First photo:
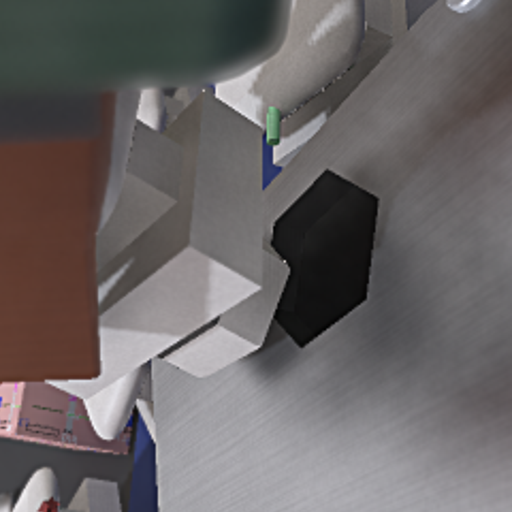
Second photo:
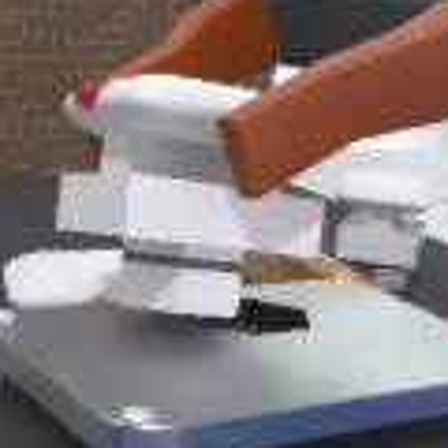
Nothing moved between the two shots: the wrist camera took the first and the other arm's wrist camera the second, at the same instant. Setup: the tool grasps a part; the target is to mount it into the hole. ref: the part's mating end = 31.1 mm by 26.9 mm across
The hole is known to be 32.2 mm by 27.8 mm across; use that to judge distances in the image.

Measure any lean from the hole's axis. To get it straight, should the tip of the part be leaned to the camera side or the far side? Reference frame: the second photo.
Lean it 12° to the far side.

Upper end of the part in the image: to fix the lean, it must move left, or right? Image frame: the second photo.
left

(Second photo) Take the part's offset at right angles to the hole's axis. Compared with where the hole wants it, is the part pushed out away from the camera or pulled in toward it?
Pulled in

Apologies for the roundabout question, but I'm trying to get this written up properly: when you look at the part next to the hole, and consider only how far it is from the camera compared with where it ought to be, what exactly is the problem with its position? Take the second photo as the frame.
It's too close to the camera

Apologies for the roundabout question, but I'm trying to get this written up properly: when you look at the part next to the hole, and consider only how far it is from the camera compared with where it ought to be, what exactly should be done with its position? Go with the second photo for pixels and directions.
Move it farther from the camera

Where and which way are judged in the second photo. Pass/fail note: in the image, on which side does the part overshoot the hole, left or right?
Left

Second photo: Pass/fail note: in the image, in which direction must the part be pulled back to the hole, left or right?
Right

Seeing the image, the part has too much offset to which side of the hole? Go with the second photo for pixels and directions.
The left
